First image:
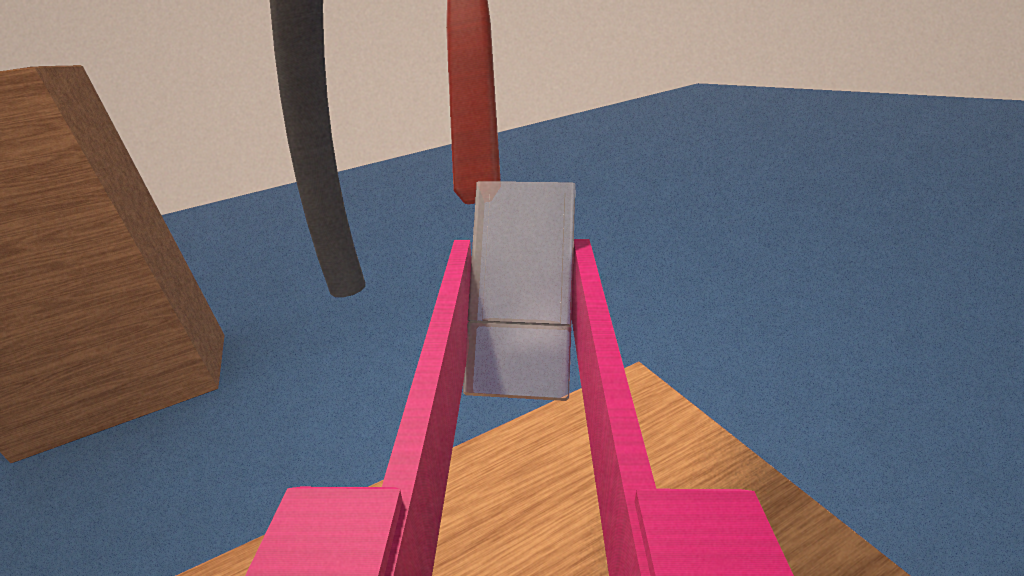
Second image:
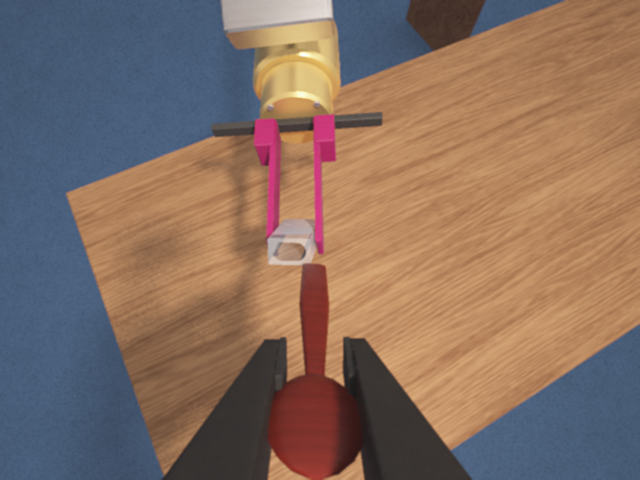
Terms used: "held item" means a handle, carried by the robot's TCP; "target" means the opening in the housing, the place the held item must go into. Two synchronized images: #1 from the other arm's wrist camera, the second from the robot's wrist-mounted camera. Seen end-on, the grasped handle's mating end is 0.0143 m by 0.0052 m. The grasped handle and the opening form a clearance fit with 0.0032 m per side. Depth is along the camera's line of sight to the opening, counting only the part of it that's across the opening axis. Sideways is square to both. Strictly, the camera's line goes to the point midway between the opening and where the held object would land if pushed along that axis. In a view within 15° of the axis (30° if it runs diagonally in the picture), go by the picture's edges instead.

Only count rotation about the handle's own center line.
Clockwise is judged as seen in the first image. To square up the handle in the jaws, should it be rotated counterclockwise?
no

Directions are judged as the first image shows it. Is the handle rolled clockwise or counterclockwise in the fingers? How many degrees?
6° counterclockwise
